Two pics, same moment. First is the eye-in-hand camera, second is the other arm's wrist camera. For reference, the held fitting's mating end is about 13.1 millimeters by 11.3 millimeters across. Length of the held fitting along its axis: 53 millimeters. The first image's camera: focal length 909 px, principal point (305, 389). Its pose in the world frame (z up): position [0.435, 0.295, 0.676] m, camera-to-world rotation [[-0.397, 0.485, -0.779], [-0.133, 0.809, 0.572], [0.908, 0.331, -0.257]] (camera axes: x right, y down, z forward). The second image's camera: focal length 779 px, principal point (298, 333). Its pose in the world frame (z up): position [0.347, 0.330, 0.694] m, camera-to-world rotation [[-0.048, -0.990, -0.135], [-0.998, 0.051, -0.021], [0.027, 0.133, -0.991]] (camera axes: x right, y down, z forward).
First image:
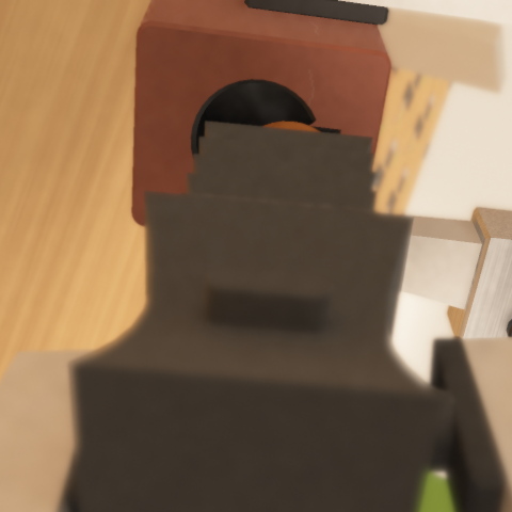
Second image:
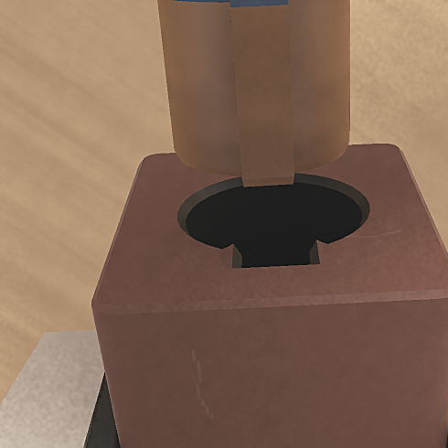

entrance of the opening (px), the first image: (256, 145)
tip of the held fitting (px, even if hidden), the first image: (287, 173)
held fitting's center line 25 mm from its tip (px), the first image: (274, 292)
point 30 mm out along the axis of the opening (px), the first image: (251, 281)
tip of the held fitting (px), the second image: (262, 149)
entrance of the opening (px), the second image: (273, 208)
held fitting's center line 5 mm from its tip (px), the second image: (258, 69)
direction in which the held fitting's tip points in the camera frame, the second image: [0.03, 0.87, 0.50]
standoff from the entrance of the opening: 5.7 mm
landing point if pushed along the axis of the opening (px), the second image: (267, 229)
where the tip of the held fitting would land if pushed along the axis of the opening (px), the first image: (286, 153)
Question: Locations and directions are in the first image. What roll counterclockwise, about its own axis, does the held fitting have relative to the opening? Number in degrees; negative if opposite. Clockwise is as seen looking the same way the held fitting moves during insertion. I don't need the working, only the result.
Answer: 3
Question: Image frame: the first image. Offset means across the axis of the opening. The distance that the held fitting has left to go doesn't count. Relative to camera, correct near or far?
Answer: Near
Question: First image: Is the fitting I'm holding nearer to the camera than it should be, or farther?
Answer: It's farther than it should be.
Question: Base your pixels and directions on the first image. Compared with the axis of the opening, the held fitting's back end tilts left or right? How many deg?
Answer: 3° left
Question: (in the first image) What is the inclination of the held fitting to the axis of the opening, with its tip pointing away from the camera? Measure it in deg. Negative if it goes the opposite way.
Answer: 1
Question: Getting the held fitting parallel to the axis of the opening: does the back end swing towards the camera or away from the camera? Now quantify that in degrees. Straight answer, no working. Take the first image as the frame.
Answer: 1° away
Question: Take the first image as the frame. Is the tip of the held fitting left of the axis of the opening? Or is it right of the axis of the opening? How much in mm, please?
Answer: 3.3 mm right
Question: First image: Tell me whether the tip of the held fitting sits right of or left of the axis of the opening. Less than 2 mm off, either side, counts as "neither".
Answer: right
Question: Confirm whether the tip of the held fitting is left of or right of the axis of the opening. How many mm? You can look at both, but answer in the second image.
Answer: 0.5 mm left
